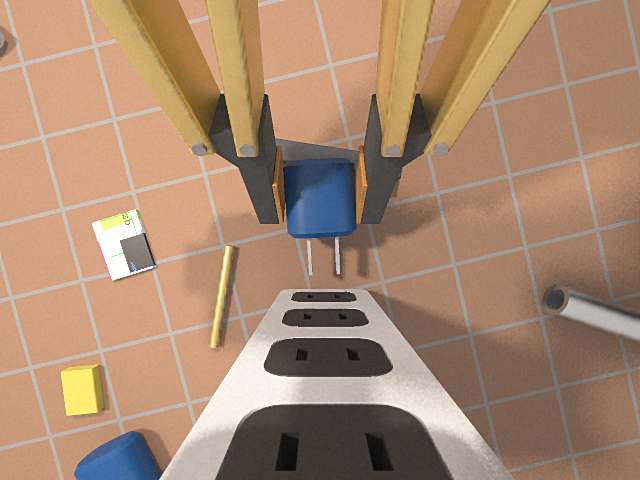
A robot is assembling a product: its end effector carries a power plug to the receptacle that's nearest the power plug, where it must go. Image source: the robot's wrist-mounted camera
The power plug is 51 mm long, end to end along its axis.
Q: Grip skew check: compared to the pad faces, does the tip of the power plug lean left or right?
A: right
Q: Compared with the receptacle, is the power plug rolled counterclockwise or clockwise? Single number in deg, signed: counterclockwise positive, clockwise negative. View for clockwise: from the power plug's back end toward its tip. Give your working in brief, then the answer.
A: Across its tip, its midline runs from (309,274) to (339,272)
Matched to the receptacle, that would run from (309,274) to (339,272)
So it's rolled about 0°
Answer: 0
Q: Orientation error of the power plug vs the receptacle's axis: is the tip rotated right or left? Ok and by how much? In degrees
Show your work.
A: Tip at (324,273)
50 mm back along its center line: (318,164)
If it were straight, that would be at (324,166)
The difference has a component of 6.1 px left
At about 2.21 px/mm, that's 6.1 / 2.21 = 2.8 mm
Its back end leans asin(2.8 / 50) = 3° that way, so its tip points right
Answer: right, 3 deg
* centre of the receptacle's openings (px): (324,296)
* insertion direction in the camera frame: [0.00, 1.00, 0.03]
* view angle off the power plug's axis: 75 deg
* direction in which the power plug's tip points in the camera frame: [0.06, 0.99, 0.15]
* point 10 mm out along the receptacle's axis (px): (324,274)
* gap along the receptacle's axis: 10.6 mm
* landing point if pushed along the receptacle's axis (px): (324,296)
